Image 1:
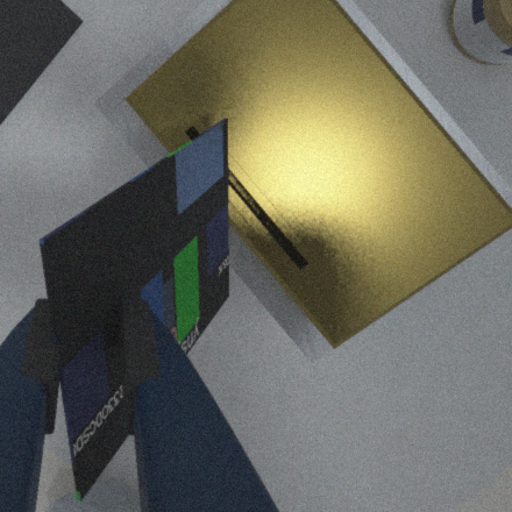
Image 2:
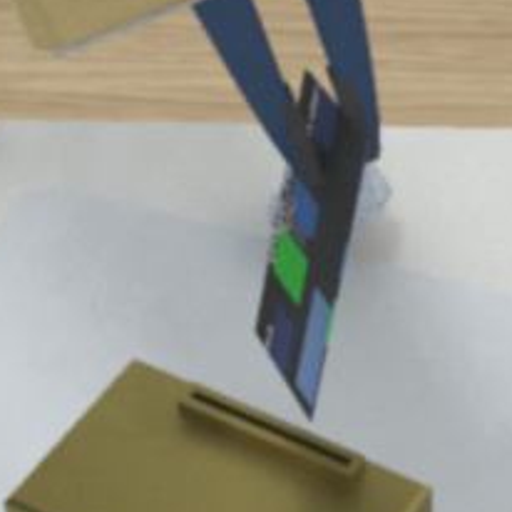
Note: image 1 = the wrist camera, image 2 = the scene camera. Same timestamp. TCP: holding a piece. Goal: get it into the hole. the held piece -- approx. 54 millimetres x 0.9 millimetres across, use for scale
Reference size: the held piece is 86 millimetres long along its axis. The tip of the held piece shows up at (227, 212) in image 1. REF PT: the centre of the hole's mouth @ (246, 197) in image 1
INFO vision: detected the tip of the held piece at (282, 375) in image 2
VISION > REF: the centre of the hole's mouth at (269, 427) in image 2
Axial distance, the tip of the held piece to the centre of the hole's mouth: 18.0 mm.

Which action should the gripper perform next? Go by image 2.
Swing the piece's tail end 14.4 degrees left and 18.9 degrees towards the camera, pivoting on its tip. Roll it 41.0 degrees counterclockwise, as seen from its tail end. Move the piece 5.0 mm left and 4.0 mm towards the camera. Then push it straight in.
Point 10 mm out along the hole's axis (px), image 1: (247, 200)
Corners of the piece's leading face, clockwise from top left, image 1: (225, 123), (228, 123), (229, 291), (226, 291)
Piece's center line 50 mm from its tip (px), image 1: (152, 290)
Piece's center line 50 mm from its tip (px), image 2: (312, 221)
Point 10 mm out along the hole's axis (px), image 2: (267, 405)
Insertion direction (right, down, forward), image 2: [0.02, 0.70, 0.71]
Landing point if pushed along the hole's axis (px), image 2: (285, 416)
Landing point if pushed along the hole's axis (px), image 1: (227, 206)
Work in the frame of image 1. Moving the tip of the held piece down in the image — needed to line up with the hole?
No
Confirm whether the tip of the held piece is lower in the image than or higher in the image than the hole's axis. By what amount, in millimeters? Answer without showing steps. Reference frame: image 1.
Lower, 2.8 mm
